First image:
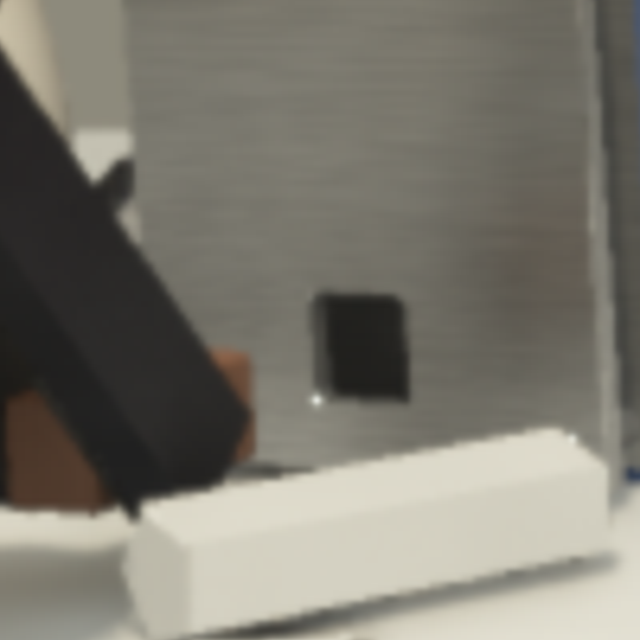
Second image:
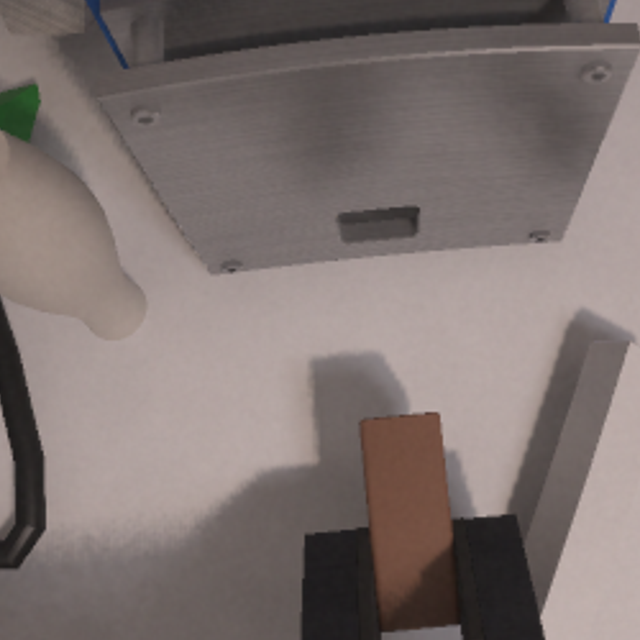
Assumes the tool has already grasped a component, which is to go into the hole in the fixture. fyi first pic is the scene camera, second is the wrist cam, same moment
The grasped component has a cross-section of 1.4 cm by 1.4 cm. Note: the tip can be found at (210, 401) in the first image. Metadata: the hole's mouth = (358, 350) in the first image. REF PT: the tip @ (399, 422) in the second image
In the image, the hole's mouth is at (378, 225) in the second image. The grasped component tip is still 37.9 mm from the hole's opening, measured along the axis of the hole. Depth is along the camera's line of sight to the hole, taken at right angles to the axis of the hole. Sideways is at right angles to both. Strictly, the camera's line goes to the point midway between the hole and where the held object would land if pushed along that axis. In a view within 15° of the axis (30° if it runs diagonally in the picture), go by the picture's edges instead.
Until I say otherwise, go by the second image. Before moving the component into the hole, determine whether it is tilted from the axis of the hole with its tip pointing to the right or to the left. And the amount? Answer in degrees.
left, 0.1 deg
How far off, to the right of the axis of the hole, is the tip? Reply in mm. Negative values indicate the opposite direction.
0.3
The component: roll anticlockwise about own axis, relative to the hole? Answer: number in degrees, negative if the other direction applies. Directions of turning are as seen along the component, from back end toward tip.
0.0
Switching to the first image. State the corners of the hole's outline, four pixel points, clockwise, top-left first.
(308, 291), (403, 297), (410, 409), (314, 402)
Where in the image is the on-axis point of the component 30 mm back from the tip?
(80, 447)
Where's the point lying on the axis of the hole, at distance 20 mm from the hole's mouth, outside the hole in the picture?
(281, 377)
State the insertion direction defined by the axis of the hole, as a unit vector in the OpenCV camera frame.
[0.59, -0.03, 0.81]
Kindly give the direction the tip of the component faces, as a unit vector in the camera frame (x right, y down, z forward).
[0.59, -0.03, 0.81]
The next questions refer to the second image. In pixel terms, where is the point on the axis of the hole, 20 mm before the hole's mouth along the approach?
(388, 326)
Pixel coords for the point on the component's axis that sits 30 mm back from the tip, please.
(416, 590)
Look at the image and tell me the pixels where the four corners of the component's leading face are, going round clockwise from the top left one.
(360, 419), (437, 411), (436, 425), (364, 432)
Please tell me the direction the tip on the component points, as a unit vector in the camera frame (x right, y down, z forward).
[-0.10, -0.99, 0.06]
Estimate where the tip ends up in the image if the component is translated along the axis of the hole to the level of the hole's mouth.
(380, 225)
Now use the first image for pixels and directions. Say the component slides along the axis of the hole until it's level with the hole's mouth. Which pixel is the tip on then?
(360, 348)
